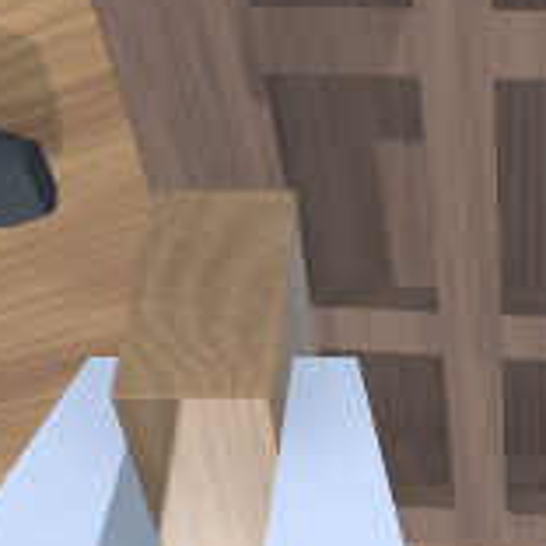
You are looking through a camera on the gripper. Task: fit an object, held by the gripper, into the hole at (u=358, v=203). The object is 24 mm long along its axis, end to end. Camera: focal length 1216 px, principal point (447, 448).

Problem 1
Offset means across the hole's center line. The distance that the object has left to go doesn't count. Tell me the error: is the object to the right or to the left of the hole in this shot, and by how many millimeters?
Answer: To the left, 8.0 millimeters
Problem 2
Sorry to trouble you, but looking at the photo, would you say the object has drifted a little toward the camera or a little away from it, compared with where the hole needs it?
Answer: away
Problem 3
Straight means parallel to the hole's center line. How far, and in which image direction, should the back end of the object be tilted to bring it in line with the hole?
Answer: 6.9° to the left
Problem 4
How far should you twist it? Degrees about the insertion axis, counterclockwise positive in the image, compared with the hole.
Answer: +3.2
